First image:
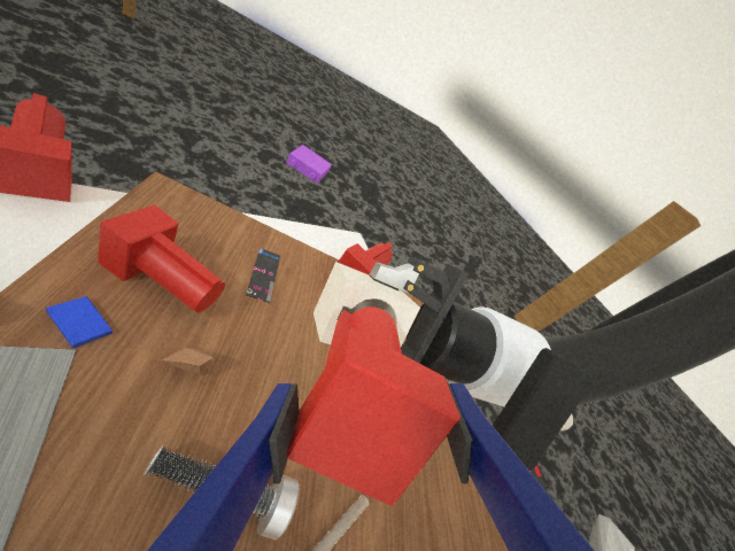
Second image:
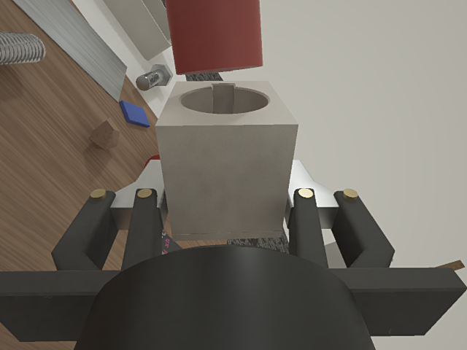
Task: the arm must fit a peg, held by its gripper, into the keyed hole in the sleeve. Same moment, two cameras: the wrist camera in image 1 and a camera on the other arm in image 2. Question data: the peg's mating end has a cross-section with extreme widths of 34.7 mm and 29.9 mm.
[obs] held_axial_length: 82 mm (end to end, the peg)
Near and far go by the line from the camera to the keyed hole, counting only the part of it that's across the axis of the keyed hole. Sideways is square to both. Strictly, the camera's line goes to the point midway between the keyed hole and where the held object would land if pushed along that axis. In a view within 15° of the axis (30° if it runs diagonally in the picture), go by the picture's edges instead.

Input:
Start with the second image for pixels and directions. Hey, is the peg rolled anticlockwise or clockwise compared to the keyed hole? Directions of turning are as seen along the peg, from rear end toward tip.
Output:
clockwise
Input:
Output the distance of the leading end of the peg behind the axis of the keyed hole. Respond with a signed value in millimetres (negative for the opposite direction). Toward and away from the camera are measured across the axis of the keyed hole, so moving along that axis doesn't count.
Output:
+2.3
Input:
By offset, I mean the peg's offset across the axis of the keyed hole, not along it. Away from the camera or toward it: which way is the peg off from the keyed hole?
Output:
away
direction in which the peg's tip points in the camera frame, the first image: [0.00, -0.26, 0.97]
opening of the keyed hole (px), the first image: (371, 324)
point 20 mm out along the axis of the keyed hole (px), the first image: (381, 339)
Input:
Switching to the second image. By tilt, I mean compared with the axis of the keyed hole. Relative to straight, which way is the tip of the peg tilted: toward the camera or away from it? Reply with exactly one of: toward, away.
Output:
toward
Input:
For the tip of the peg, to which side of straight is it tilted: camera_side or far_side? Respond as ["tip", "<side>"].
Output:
["tip", "camera_side"]
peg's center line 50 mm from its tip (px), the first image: (370, 382)
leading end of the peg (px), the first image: (370, 331)
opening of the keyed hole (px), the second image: (224, 98)
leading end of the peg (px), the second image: (219, 70)
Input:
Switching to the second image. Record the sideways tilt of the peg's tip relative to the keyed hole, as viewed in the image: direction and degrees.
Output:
Right, 6°
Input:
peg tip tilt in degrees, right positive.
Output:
6
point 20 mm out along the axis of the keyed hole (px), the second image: (224, 35)
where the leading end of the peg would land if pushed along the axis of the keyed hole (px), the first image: (366, 325)
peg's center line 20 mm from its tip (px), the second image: (212, 4)
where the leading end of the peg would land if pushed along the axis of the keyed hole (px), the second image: (220, 96)
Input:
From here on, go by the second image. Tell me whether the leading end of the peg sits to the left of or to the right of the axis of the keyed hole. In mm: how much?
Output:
left, 1.7 mm
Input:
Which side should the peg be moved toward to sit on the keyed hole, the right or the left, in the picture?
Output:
right
